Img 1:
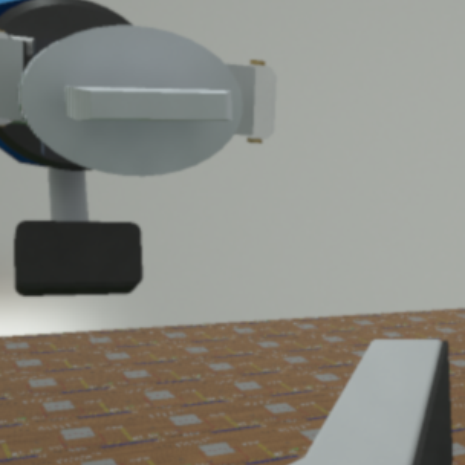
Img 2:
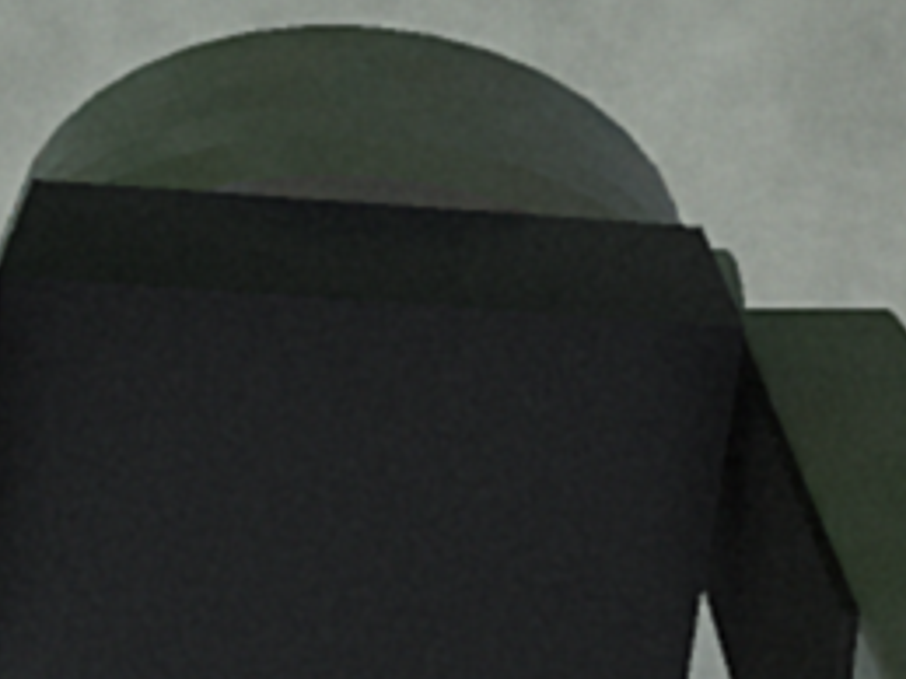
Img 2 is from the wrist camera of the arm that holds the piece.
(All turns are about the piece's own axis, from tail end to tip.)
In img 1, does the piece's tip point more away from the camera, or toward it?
toward
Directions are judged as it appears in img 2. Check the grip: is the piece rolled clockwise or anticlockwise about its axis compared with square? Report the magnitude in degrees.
clockwise, 4 degrees
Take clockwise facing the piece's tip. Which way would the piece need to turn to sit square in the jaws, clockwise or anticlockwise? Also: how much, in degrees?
clockwise, 4 degrees
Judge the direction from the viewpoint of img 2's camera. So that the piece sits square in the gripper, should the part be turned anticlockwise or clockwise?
anticlockwise
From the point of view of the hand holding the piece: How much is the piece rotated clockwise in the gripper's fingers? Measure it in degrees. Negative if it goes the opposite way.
4
